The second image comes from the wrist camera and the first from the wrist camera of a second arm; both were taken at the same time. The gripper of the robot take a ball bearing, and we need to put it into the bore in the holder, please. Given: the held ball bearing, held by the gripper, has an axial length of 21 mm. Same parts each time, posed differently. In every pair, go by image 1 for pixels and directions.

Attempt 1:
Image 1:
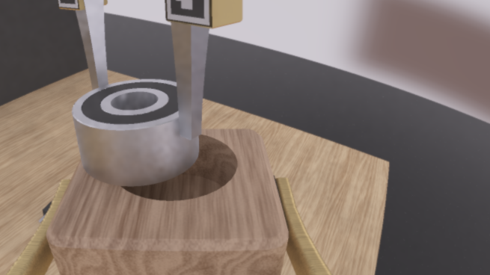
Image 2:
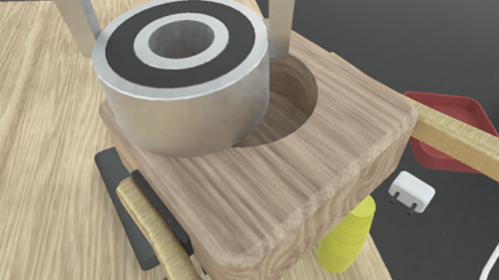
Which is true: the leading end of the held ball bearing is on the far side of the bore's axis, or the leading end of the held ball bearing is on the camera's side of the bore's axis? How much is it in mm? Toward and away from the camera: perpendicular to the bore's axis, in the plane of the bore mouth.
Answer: Far side, 8.5 mm

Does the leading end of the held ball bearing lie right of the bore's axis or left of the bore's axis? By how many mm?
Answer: Left, 12.5 mm

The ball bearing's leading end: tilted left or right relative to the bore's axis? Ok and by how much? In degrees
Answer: Right, 0.4°
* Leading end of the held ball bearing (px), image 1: (139,151)
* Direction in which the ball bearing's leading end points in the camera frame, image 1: [0.04, 0.86, 0.50]

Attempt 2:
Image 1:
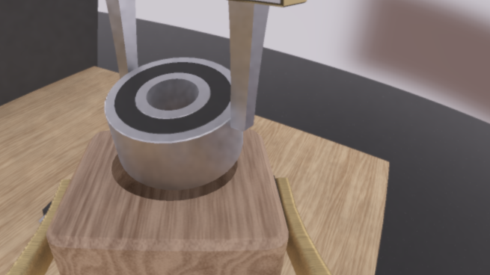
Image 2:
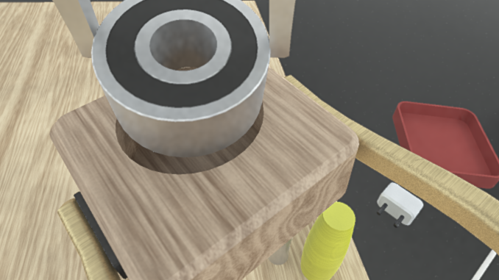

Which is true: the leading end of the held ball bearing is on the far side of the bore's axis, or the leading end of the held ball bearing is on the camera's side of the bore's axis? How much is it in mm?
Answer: Far side, 2.1 mm

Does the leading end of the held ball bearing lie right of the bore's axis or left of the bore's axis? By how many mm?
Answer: Right, 2.4 mm

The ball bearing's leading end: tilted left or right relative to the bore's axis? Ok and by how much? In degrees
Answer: Right, 4.8°
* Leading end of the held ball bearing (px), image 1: (179,141)
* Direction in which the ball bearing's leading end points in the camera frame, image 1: [0.11, 0.70, 0.70]

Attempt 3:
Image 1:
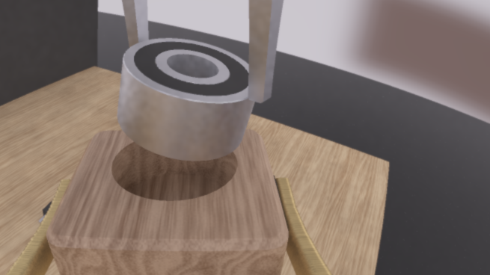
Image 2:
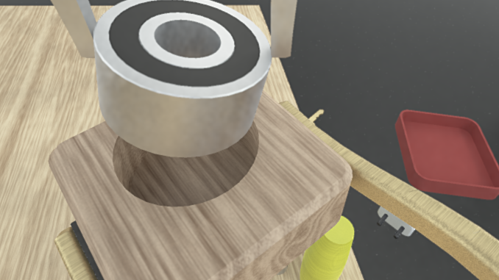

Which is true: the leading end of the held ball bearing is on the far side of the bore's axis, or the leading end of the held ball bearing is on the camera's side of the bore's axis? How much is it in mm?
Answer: Far side, 3.4 mm

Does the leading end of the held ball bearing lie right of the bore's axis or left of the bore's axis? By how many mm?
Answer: Right, 3.2 mm

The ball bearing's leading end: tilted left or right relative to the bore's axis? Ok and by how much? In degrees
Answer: Left, 12.0°
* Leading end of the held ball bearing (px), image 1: (181,119)
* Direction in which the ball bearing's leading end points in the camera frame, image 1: [-0.18, 0.78, 0.60]
